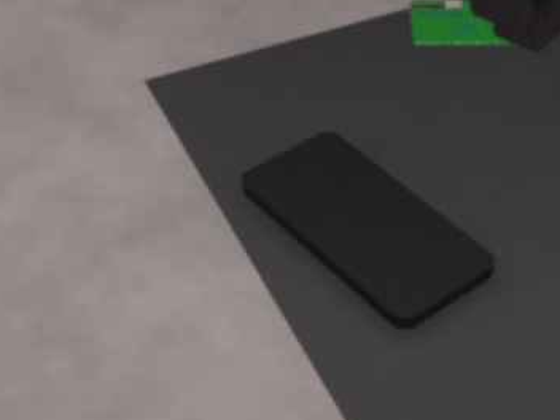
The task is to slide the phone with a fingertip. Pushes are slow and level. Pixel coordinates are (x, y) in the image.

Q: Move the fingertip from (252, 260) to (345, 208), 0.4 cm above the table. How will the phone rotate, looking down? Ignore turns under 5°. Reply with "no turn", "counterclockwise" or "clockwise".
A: clockwise
